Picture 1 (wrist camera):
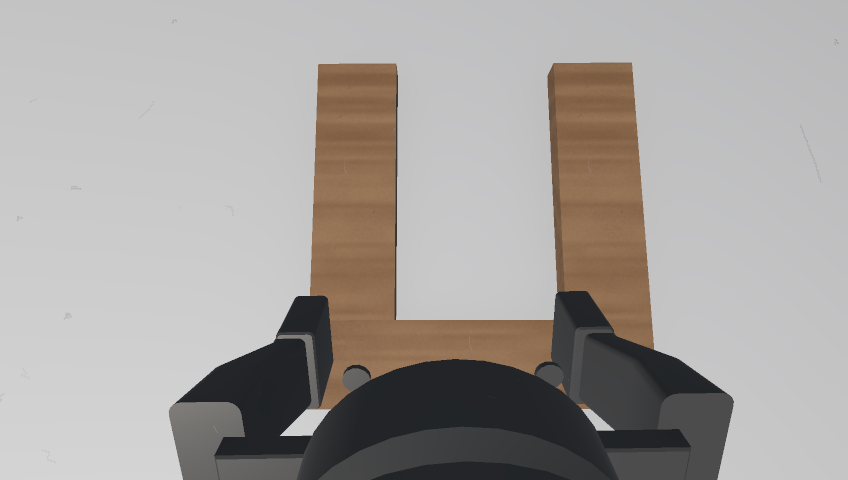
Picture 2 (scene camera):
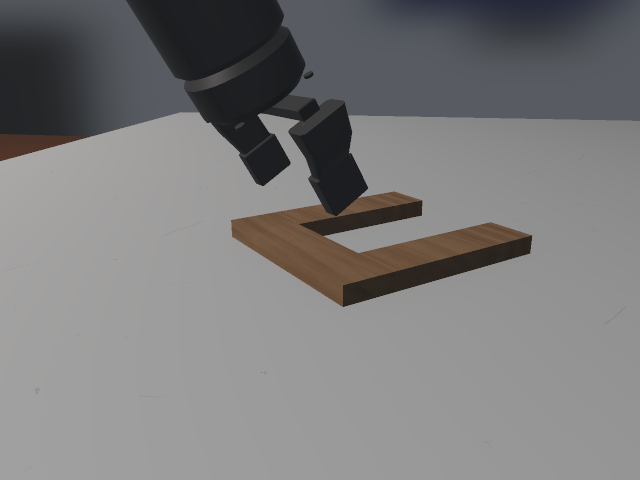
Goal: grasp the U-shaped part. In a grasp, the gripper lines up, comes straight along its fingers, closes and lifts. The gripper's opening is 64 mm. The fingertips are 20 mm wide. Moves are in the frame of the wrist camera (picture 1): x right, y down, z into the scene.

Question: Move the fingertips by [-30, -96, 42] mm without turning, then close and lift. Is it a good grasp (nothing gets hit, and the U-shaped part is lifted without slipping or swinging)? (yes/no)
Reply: yes

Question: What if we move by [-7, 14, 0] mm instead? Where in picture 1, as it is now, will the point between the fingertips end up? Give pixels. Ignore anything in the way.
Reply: [419, 375]

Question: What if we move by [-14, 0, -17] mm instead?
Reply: [389, 339]

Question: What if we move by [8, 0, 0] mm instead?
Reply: [469, 328]

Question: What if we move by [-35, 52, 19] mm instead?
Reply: [332, 478]

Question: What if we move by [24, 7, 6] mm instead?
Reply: [522, 349]

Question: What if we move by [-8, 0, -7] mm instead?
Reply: [412, 332]
